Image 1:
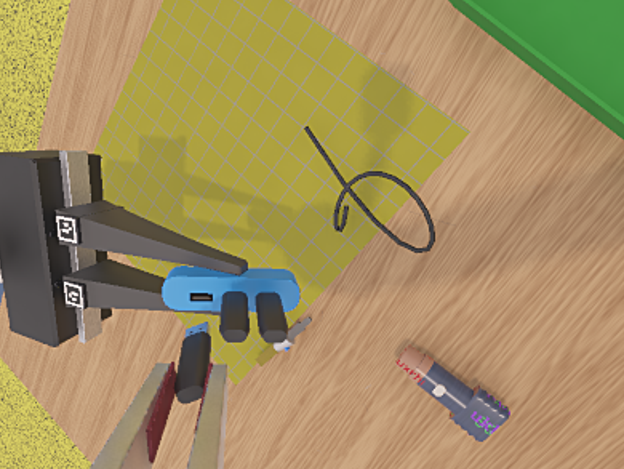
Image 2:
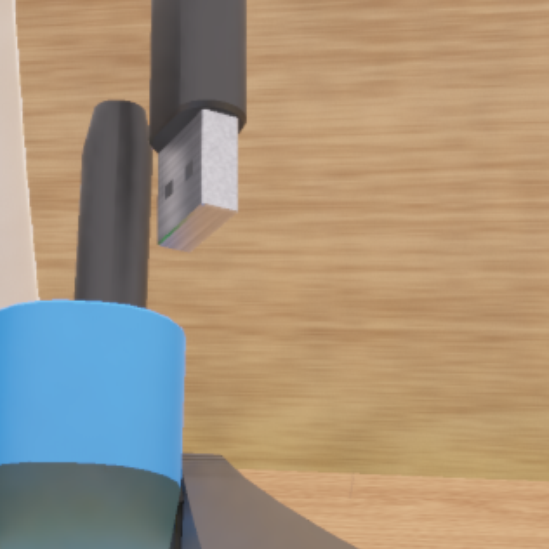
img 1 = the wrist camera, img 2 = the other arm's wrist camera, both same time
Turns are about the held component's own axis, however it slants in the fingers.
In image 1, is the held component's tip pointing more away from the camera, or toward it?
away

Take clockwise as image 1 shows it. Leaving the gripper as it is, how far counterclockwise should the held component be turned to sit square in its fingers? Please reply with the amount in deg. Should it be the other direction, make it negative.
-20.9

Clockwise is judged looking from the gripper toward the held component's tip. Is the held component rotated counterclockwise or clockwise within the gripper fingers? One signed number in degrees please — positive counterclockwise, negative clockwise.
20.9
